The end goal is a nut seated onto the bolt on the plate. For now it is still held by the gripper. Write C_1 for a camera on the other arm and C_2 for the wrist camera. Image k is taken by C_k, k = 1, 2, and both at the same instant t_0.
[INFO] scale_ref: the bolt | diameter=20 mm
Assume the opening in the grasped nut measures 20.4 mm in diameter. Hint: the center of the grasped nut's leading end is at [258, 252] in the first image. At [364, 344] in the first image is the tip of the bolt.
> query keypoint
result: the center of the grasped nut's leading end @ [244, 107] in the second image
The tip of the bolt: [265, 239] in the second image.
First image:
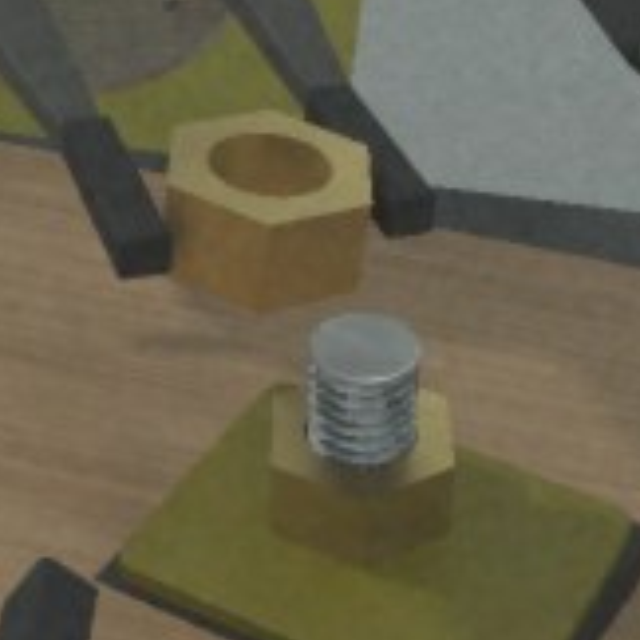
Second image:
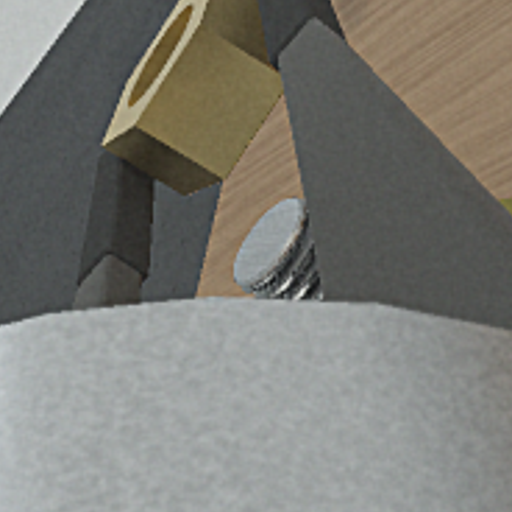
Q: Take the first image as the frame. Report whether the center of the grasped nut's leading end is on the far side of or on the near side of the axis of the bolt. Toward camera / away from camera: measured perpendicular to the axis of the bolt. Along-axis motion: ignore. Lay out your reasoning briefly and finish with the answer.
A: The first image: leading end at [258, 252], bolt at [364, 344]
The second image: leading end at [244, 107], bolt at [265, 239]
Let g be the gap along the axis, d the offset away from the first image's camera, and s the offset to the right in the first image
s ≈ -18.1 mm
In the first image it looks 14.5 mm out along the axis: 0.78 g + 0.62 d + 0.02 s = 14.5
In the second image it looks 16.2 mm out along the axis: 0.94 g - 0.27 d + 0.24 s = 16.2
Solving: g = 21.1 mm, d = -2.6 mm
Final answer: Near side
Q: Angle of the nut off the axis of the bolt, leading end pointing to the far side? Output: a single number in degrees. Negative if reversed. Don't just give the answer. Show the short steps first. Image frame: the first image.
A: Leading end at [258, 252]
10 mm back along its center line: [265, 201]
If it were straight, that would be at [258, 202]
The difference has a component of 1.8 px to the far side
At about 3.46 px/mm, that's 1.8 / 3.46 = 0.5 mm
Its rear end leans asin(0.5 / 10) = 3° that way, so its leading end points to the near side
Final answer: -3
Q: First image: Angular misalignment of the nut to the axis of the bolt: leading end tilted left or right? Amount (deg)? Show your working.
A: Leading end at [258, 252]
10 mm back along its center line: [265, 201]
If it were straight, that would be at [258, 202]
The difference has a component of 6.8 px right
At about 6.2 px/mm, that's 6.8 / 6.2 = 1.1 mm
Its rear end leans asin(1.1 / 10) = 6° that way, so its leading end points left
Final answer: Left, 6 deg
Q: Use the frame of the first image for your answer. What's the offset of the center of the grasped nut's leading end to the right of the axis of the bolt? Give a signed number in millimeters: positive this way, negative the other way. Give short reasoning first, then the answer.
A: Leading end at [258, 252], bolt at [364, 344]
Gap along the axis ≈ 21.1 mm
Pushed straight on, it lands at [259, 352]
Its miss has a component of 105.3 px left
Scale that way ≈ 5.81 px/mm
Offset = 105.3 / 5.81 = 18.1 mm
Final answer: -18.1
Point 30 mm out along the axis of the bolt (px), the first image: [370, 201]
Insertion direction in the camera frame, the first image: [-0.01, 0.81, 0.59]
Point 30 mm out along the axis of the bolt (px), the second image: [138, 139]
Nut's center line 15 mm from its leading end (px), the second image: [170, 61]
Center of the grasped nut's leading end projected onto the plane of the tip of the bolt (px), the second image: [335, 181]
